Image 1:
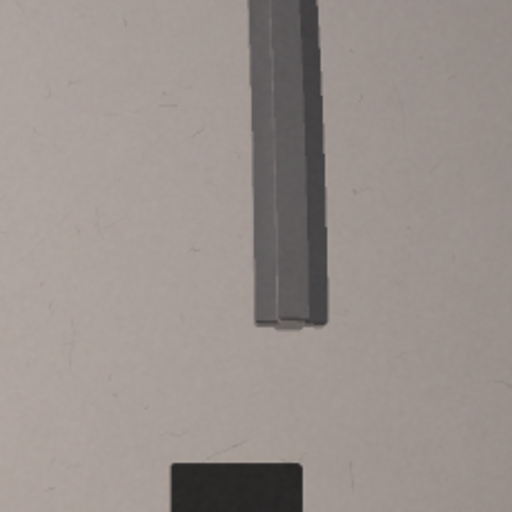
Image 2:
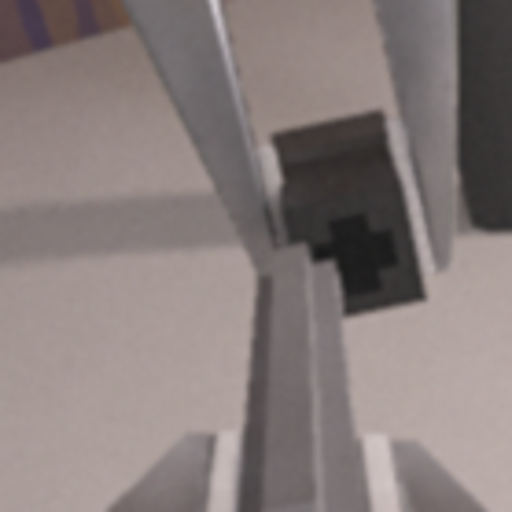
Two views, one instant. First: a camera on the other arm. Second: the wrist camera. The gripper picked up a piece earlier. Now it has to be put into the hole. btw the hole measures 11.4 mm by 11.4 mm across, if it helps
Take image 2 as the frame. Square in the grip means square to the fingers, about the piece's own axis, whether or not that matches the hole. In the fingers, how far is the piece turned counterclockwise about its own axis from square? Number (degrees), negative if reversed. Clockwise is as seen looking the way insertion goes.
14

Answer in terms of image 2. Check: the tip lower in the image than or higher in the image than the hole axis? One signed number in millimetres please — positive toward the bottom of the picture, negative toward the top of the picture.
0

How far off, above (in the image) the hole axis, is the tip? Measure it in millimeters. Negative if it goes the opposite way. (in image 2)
0

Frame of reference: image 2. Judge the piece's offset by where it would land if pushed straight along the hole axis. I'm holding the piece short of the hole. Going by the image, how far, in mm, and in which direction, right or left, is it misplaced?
8 mm, left

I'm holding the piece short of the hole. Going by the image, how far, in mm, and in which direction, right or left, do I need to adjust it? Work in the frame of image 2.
8 mm, right
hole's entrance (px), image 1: [234, 463]
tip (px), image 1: [290, 325]
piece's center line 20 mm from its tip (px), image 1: [288, 186]
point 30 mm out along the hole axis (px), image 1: [232, 251]
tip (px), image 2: [298, 283]
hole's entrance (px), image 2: [355, 255]
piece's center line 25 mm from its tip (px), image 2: [299, 335]
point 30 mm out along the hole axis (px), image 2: [366, 309]
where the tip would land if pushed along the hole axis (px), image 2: [297, 251]
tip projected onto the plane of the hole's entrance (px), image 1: [291, 463]

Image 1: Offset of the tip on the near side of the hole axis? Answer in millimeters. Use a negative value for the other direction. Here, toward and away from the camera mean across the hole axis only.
2
